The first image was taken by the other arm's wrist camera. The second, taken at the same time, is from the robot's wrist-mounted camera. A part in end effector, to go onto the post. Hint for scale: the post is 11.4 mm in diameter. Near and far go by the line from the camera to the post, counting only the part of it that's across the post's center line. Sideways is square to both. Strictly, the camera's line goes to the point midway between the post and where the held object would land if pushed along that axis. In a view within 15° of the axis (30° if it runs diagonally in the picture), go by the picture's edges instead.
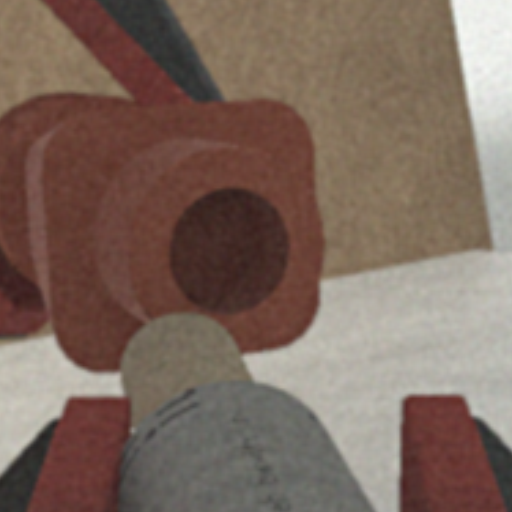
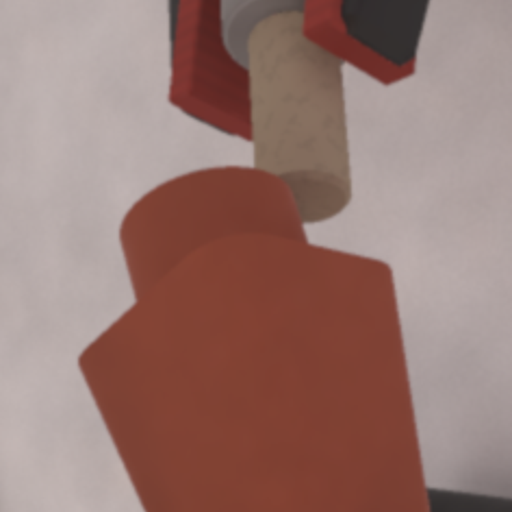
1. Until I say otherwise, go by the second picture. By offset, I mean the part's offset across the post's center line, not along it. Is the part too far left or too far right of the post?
left
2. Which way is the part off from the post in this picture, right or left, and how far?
Left, 11.3 mm
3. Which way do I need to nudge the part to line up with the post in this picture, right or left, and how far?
Right, 11.3 mm
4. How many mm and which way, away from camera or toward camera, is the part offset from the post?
2.4 mm toward the camera.
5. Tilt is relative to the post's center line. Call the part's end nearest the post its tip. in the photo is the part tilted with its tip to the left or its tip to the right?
left
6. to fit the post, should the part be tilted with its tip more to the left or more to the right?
right
